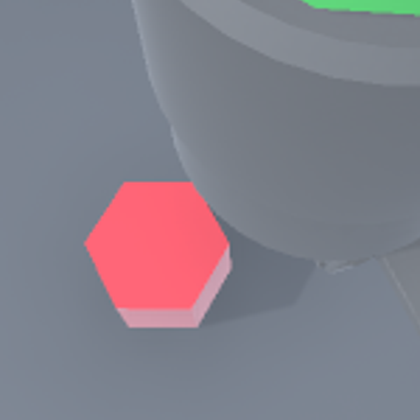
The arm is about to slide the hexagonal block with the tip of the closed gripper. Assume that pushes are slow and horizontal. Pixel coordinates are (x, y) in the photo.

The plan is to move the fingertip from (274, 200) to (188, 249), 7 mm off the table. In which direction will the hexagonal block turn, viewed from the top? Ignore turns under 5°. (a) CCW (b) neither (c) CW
b
